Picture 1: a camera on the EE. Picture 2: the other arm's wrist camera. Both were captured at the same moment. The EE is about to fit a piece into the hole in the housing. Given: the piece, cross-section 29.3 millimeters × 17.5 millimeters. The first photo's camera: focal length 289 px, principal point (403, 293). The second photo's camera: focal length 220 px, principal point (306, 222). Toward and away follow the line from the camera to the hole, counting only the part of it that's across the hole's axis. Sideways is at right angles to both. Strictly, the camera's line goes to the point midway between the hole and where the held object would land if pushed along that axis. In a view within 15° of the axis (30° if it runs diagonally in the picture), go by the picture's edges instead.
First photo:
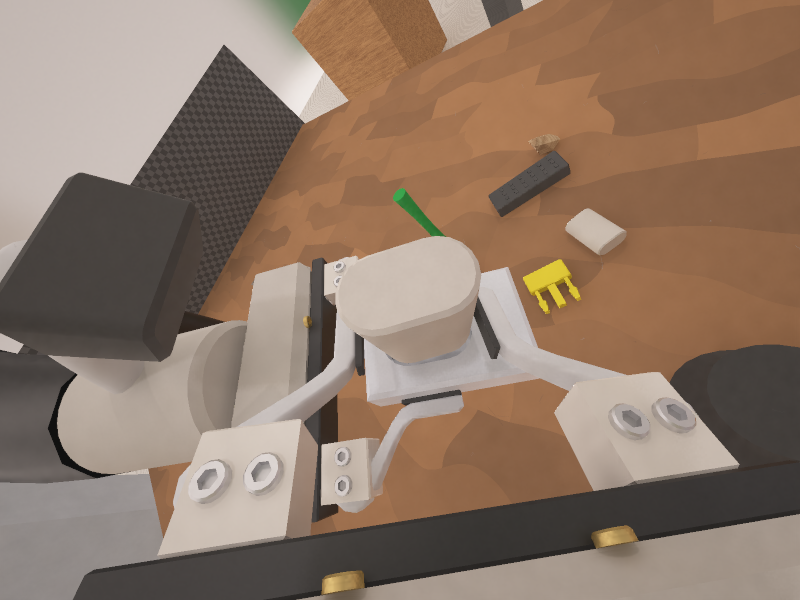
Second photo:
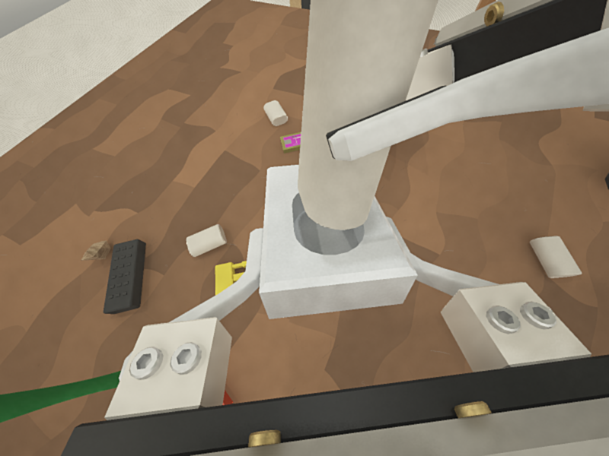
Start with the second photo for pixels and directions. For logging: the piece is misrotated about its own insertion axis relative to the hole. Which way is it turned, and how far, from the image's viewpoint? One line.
counterclockwise 6 degrees

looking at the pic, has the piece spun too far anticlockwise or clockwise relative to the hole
anticlockwise

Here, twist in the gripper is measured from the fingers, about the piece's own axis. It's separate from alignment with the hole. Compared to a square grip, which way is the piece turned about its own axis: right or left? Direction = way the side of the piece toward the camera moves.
right

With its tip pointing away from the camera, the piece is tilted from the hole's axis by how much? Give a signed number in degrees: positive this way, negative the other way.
-6

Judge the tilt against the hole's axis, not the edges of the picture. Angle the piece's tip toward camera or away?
away

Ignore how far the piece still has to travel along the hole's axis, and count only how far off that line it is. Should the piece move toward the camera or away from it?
toward

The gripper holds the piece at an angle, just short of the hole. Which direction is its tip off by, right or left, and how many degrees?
Left, 7 degrees

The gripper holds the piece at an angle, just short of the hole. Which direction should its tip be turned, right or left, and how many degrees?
Right, 7 degrees

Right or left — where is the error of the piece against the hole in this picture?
Right

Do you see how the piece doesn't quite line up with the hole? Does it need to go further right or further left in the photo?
It needs to go further left.

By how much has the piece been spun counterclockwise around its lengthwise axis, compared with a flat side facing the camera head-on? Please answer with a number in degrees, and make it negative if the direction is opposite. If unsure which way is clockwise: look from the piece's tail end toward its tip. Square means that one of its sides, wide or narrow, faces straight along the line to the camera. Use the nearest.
21
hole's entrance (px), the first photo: (425, 333)
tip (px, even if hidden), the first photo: (426, 332)
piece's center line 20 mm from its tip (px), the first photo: (419, 316)
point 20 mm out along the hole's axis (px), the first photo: (412, 310)
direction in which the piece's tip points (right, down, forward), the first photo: [0.17, 0.34, 0.92]
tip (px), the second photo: (329, 200)
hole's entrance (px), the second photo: (325, 214)
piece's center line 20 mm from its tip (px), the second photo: (341, 131)
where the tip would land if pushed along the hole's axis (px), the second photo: (329, 211)
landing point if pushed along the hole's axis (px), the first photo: (428, 336)

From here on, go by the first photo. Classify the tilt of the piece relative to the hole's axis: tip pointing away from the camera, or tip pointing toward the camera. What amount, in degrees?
9 degrees away
